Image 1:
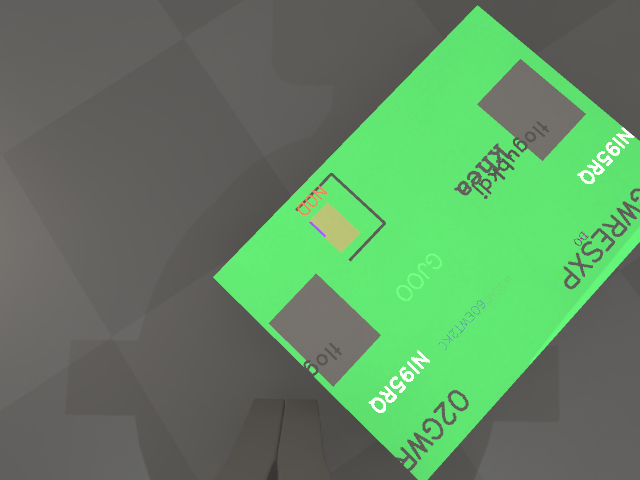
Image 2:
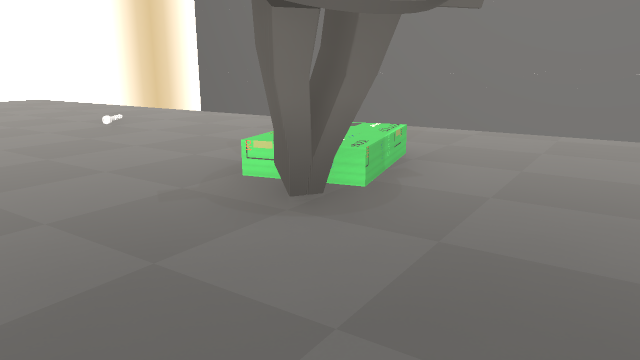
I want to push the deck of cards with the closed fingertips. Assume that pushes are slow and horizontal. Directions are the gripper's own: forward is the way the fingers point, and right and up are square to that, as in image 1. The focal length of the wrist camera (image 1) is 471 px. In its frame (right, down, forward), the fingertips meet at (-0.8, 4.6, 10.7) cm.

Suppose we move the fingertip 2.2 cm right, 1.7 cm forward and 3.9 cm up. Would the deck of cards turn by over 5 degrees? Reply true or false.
true

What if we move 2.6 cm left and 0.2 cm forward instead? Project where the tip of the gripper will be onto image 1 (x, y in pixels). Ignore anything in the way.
(177, 433)
